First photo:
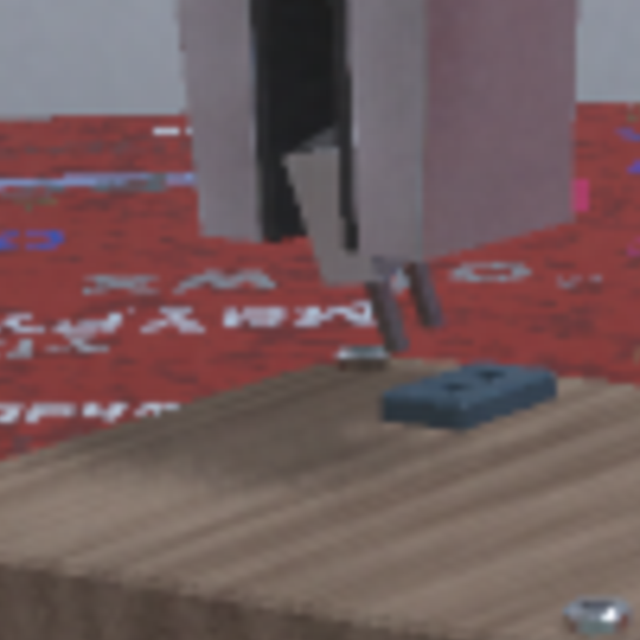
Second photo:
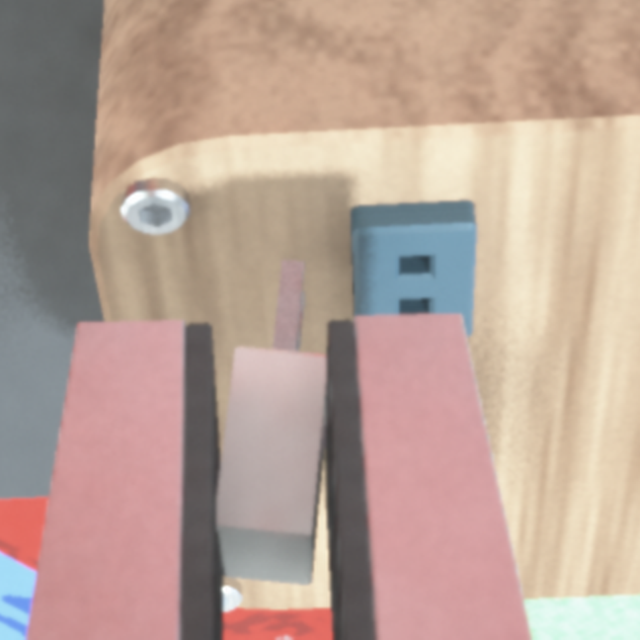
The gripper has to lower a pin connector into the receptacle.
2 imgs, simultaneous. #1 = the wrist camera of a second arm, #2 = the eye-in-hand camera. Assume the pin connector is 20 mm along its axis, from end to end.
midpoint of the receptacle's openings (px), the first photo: [468, 380]
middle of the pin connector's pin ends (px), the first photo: [416, 339]
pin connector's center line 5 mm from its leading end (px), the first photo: [399, 285]
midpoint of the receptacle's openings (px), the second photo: [414, 289]
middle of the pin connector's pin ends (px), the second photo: [293, 280]
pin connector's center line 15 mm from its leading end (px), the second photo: [271, 490]
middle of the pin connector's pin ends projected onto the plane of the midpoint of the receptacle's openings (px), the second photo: [293, 258]
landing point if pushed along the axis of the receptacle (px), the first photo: [417, 360]
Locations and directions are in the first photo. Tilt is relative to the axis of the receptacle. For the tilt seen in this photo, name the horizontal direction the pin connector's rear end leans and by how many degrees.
Left, 14°
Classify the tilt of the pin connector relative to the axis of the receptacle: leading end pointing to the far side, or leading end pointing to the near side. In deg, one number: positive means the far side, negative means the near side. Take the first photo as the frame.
5
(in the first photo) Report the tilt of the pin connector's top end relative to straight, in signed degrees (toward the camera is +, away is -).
+5°
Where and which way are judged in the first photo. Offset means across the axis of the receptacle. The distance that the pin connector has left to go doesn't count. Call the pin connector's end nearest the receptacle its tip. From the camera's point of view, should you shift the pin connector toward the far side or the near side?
The near side
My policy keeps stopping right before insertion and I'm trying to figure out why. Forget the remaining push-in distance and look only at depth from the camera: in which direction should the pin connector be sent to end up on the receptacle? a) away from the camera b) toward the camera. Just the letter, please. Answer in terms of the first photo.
b
